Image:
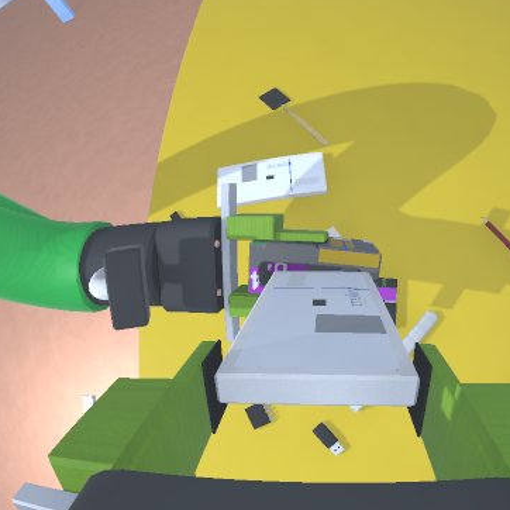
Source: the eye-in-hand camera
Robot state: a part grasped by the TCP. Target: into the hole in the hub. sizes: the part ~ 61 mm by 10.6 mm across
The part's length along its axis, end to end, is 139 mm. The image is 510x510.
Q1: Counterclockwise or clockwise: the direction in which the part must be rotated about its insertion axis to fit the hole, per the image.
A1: clockwise
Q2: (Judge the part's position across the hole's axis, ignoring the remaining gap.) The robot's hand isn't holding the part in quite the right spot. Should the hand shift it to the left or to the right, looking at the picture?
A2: It should shift it to the left.
